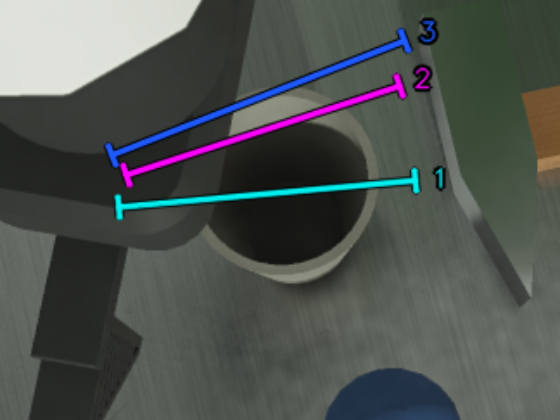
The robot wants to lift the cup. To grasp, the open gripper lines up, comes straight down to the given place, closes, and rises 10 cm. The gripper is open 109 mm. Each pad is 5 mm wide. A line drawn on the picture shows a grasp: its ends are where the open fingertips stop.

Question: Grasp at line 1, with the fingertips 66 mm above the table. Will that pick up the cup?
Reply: Yes.
